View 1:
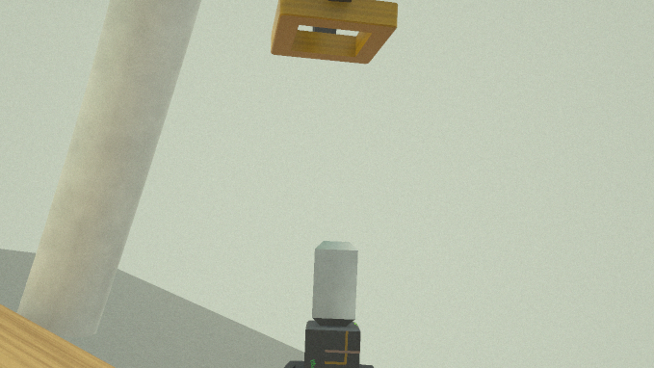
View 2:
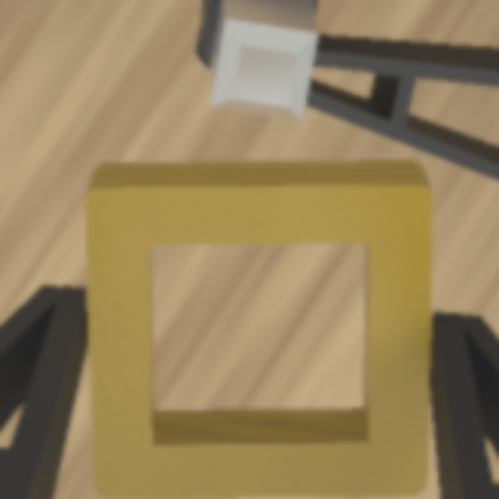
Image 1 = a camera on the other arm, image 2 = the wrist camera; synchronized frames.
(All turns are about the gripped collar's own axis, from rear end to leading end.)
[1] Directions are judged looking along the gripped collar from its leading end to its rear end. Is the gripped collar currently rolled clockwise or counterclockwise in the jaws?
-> clockwise
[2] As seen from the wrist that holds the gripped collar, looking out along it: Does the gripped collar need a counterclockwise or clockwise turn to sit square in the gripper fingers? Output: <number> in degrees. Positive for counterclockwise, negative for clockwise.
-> -4
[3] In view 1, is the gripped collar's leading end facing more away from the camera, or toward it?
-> toward
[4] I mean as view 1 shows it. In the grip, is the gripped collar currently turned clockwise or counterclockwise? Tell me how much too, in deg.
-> clockwise, 4°
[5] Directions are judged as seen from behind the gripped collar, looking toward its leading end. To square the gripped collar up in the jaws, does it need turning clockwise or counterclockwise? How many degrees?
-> clockwise, 4°
